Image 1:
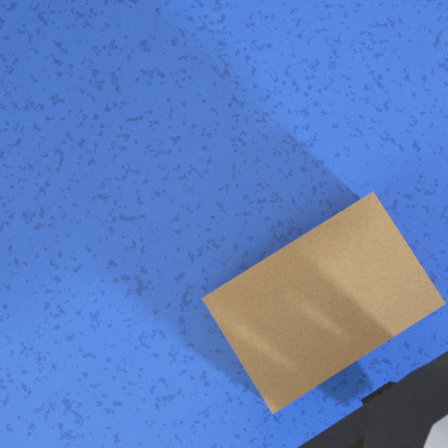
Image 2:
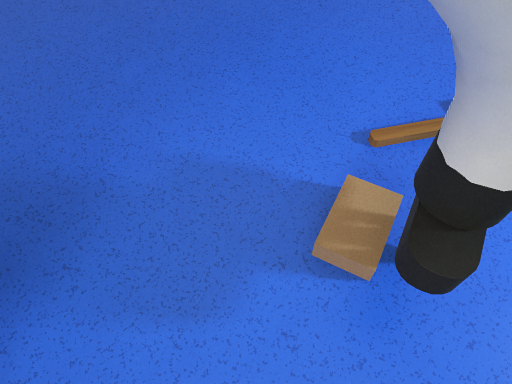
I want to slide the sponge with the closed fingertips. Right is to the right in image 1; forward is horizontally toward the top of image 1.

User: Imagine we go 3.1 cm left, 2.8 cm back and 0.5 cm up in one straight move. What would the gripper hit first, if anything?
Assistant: Nothing
